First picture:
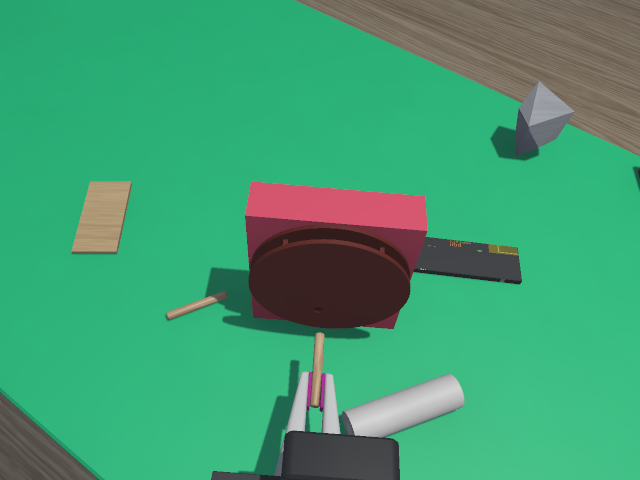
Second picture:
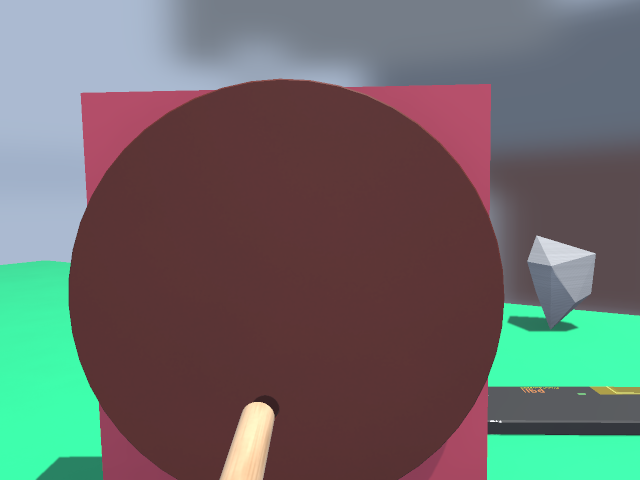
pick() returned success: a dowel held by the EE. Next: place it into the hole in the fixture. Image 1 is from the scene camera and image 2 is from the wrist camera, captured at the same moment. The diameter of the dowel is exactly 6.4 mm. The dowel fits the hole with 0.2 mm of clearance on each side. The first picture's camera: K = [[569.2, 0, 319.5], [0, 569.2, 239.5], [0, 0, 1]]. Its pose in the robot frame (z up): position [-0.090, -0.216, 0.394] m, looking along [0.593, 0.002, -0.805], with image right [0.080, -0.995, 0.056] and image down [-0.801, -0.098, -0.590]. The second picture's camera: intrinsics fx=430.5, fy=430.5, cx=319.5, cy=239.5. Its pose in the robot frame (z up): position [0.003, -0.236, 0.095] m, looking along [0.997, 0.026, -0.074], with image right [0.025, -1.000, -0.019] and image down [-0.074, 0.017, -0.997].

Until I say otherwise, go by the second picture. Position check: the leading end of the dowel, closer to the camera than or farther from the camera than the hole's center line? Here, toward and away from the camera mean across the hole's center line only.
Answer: Closer
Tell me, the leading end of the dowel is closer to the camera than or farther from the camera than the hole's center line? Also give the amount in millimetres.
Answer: Closer, 10.2 mm
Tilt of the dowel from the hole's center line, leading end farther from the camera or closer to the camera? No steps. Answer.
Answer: Closer
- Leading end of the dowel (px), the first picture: (319,334)
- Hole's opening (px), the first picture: (318,310)
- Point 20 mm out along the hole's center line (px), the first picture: (316,335)
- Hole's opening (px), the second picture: (265,409)
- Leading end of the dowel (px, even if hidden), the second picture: (258,415)
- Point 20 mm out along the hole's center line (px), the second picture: (251,455)
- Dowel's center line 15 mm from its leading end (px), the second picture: (244,468)
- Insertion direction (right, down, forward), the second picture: [0.01, -0.07, 1.00]
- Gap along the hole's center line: 23.4 mm
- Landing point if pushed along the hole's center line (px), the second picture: (272,369)
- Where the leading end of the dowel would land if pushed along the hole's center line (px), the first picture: (321,303)
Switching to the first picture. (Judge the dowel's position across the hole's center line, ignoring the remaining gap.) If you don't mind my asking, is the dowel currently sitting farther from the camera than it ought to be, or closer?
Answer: closer
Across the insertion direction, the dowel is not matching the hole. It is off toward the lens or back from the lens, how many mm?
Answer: Toward the lens, 10.0 mm.
